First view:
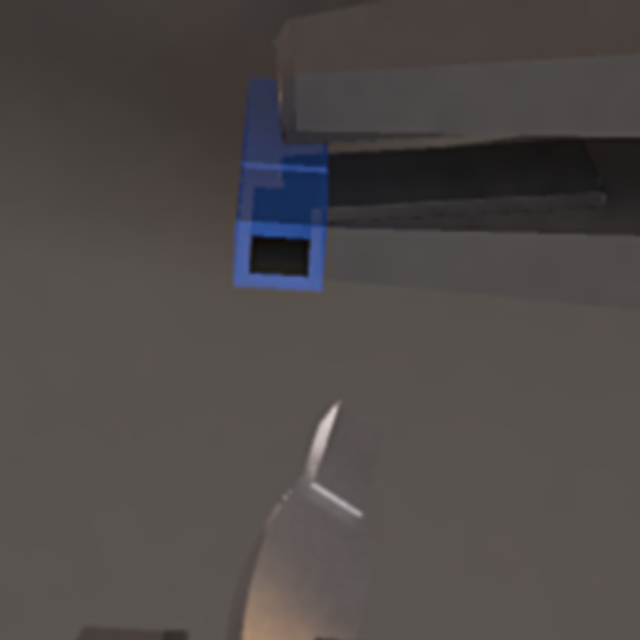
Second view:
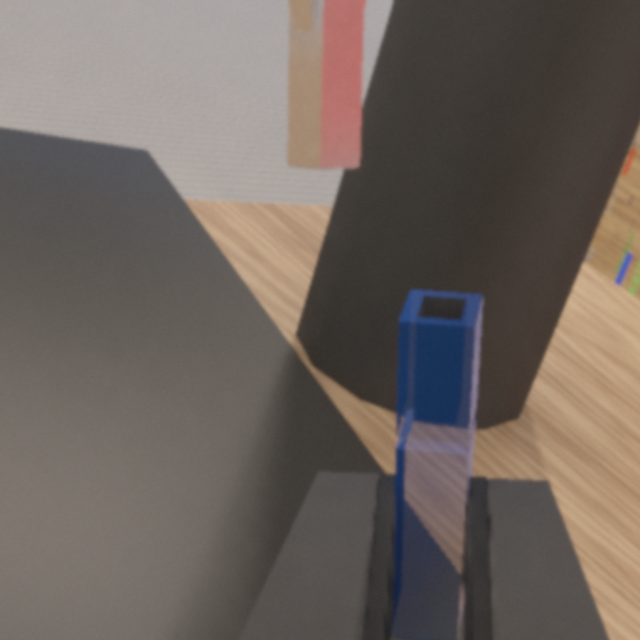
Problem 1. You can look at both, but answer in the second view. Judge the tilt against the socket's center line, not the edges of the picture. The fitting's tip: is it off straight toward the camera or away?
Toward, by 10°.
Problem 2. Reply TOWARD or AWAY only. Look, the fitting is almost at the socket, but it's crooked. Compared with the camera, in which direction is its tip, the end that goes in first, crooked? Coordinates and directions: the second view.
TOWARD
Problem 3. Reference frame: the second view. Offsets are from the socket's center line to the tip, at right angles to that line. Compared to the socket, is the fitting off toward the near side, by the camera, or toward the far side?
Toward the near side, 6 mm.
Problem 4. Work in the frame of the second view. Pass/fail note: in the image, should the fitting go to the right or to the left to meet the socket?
To the right
